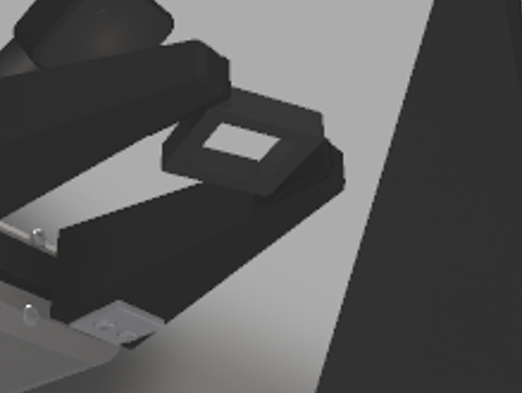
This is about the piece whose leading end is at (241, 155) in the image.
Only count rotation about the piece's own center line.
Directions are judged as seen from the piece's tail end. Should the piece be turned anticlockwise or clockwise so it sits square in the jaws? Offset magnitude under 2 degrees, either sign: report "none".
Anticlockwise
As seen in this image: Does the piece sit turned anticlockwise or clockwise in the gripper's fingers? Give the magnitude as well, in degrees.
26 degrees anticlockwise
